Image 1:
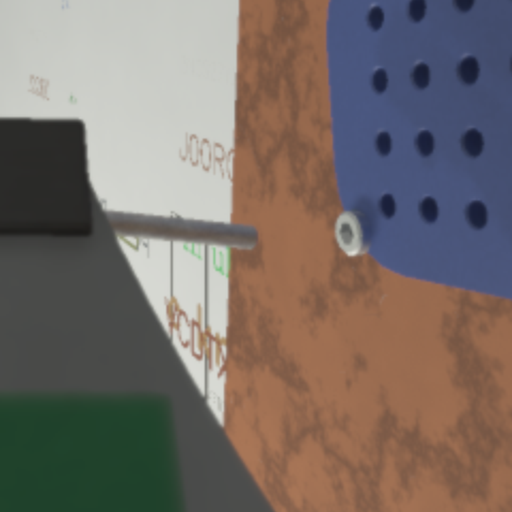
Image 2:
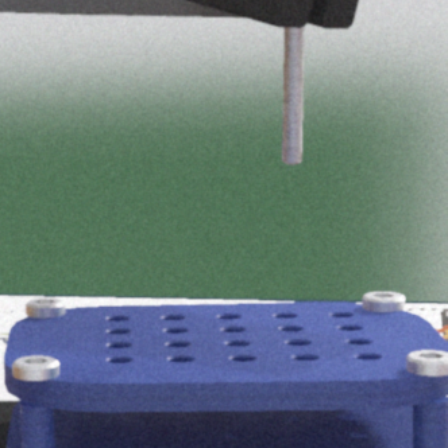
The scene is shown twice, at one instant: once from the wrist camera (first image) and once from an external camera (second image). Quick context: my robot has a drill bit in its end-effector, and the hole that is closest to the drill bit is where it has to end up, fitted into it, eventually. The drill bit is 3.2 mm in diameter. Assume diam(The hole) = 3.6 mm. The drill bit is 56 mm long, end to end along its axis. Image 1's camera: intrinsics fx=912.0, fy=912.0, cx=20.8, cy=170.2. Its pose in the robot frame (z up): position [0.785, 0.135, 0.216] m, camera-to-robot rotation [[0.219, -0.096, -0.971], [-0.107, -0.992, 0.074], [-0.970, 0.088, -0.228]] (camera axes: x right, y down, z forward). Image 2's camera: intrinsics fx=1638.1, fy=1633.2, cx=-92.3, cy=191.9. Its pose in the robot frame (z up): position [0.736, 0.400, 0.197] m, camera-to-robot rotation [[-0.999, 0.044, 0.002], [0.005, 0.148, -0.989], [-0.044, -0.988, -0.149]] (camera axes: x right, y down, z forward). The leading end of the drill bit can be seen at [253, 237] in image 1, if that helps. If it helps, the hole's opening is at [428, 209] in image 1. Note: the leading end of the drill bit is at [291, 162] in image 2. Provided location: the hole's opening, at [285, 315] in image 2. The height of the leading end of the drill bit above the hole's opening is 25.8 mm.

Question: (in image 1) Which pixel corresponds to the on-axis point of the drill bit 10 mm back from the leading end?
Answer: [184, 230]
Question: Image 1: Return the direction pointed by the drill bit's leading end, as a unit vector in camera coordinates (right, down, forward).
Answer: [0.97, 0.11, 0.23]
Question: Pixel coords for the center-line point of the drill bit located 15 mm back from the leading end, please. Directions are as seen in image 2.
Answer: [293, 75]
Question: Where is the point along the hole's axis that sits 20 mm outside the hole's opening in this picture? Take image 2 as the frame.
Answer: [283, 197]
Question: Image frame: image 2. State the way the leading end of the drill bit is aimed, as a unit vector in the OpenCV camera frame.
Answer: [0.06, 0.94, 0.34]
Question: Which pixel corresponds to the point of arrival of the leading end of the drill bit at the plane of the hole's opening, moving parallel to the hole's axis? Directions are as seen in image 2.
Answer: [293, 313]
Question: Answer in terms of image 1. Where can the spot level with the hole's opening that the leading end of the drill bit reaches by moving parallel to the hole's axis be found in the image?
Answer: [421, 218]
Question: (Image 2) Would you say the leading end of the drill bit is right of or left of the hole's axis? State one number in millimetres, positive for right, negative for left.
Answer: 1
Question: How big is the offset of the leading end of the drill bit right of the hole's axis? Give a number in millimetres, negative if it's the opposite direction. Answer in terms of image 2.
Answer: 1
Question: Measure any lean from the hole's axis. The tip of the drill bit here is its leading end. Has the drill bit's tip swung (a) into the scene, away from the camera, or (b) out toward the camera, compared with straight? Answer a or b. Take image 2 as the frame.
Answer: a
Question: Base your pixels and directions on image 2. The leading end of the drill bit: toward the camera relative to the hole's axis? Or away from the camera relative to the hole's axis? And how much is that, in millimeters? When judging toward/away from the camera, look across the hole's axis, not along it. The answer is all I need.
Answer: 2 mm away
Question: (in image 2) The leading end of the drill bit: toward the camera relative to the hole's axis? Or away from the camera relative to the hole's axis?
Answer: Away
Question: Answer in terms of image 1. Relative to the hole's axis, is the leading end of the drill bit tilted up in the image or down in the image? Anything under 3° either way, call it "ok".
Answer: Down
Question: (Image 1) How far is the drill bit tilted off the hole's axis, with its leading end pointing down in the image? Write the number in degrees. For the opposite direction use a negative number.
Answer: 11
